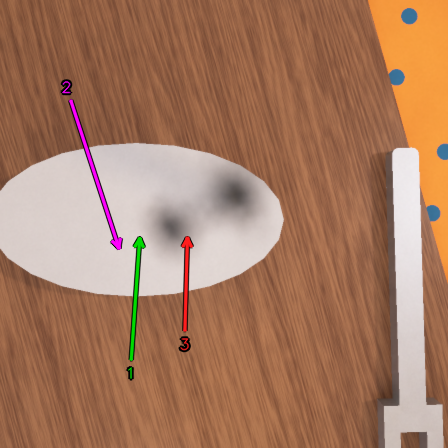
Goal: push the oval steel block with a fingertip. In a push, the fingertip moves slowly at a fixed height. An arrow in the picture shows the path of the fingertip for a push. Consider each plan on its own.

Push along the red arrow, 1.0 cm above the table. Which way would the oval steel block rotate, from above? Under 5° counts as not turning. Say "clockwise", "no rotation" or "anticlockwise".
anticlockwise

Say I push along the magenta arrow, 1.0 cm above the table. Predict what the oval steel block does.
It slides, and turns counterclockwise by about 30° (seen from above).

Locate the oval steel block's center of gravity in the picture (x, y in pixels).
(141, 220)
